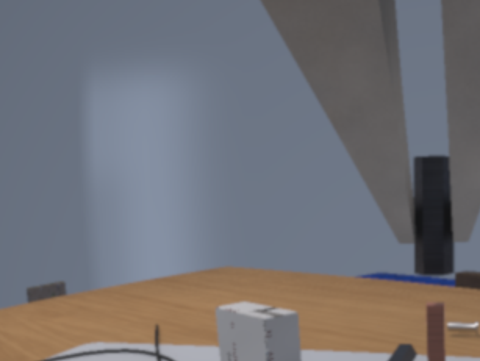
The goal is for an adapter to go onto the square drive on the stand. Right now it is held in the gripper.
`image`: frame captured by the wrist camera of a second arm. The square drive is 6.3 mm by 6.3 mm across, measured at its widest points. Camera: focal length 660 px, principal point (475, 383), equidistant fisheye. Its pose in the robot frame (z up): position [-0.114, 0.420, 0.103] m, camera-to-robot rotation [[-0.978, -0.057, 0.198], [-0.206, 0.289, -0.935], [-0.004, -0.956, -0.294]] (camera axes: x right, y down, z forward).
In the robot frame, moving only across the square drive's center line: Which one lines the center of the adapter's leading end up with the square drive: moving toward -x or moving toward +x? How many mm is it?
0.2 mm -x
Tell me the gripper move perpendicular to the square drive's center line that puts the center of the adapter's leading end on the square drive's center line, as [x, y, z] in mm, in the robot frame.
[-0.2, 0.1, 0.0]
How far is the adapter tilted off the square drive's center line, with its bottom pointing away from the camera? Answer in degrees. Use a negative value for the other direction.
0
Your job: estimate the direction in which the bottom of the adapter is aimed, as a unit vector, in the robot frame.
[0.00, 0.00, -1.00]
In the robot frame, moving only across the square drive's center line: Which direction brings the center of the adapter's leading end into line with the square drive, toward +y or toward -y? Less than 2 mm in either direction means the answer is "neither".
neither
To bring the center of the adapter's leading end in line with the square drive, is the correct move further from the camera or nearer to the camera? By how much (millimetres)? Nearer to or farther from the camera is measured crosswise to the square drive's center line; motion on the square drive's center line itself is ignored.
Unclear from this view: somewhere between 9.0 mm nearer and 5.0 mm further. A closer look or another angle would help.
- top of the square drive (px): (435, 304)
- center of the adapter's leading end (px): (434, 273)
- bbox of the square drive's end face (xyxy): [425, 302, 444, 305]
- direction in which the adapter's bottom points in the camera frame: [0.00, 0.96, 0.29]
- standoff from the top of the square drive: 10.9 mm
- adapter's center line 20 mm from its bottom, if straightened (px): (433, 217)
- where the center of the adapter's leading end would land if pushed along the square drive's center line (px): (434, 303)
